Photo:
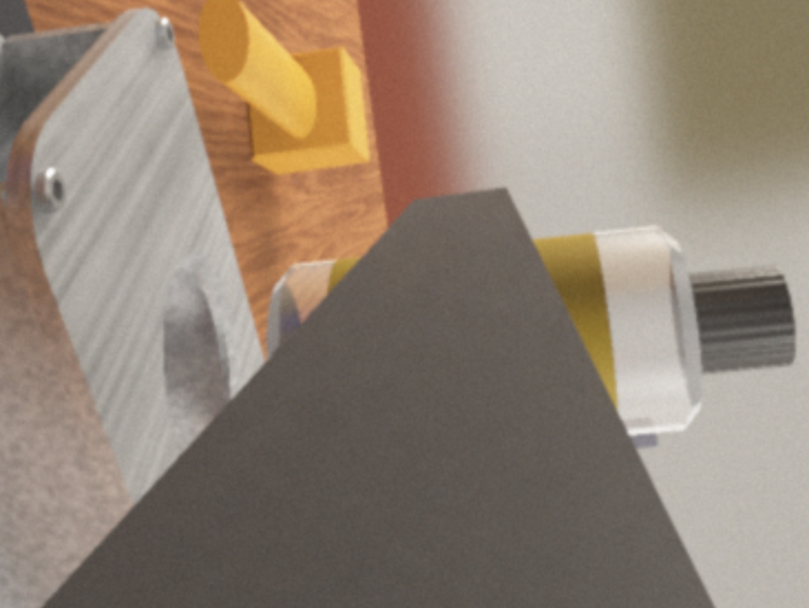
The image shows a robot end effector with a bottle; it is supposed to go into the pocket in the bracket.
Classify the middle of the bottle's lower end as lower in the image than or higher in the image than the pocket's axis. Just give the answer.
Lower
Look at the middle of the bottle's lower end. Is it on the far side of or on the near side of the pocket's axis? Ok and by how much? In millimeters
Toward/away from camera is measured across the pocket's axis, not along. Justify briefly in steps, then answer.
Leading end at [288, 364], pocket at [206, 370]
Gap along the axis ≈ 15.9 mm
Pushed straight in, it lands at [164, 380]
Its miss has a component of 42.9 px to the near side
Scale that way ≈ 2.49 px/mm
Offset = 42.9 / 2.49 = 17.2 mm
So: 17.2 mm to the near side
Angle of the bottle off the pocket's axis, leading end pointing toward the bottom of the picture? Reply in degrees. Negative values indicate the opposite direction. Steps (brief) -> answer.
Leading end at [288, 364]
50 mm back along its center line: [686, 324]
If it were straight, that would be at [684, 314]
The difference has a component of 10.6 px toward the bottom of the picture
At about 8.2 px/mm, that's 10.6 / 8.2 = 1.3 mm
Its rear end leans asin(1.3 / 50) = 1° that way, so its leading end points toward the top of the picture
So: -1
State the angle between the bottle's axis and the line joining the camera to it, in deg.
77
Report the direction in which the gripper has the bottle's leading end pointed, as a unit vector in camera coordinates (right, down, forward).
[-0.99, 0.11, 0.04]
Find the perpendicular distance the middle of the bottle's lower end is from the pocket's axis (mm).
17.3
